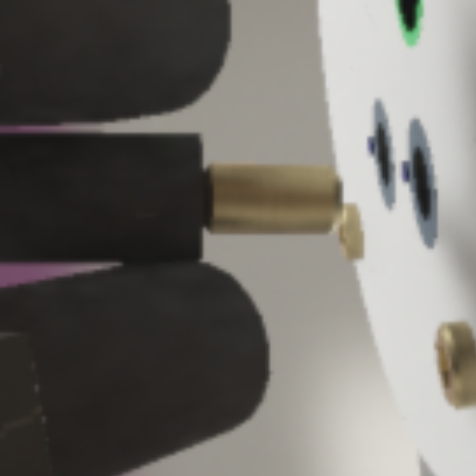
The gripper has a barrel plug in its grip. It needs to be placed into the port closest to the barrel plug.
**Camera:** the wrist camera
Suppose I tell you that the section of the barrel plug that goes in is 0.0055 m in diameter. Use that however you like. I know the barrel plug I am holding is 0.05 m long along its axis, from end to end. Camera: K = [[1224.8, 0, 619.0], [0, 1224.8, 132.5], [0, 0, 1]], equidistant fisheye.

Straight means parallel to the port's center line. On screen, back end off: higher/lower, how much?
Higher, 7°
